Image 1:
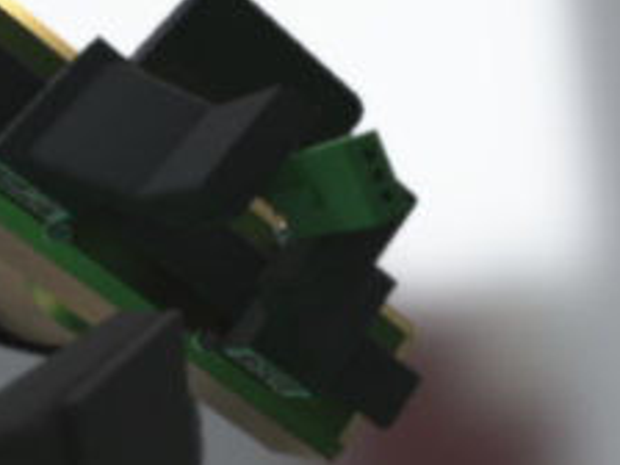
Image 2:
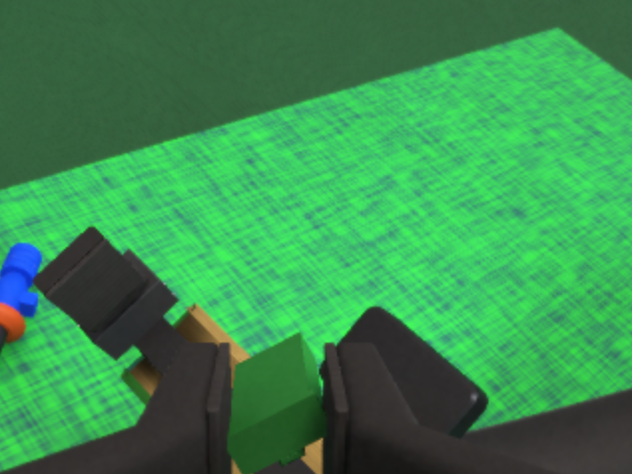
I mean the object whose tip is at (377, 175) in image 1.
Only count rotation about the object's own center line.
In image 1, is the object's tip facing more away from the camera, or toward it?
toward

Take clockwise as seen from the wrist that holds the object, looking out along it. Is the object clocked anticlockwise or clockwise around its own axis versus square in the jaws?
anticlockwise

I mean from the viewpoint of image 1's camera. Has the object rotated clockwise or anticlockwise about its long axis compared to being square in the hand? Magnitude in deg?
28 degrees clockwise

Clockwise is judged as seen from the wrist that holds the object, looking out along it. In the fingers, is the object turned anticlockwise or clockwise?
anticlockwise
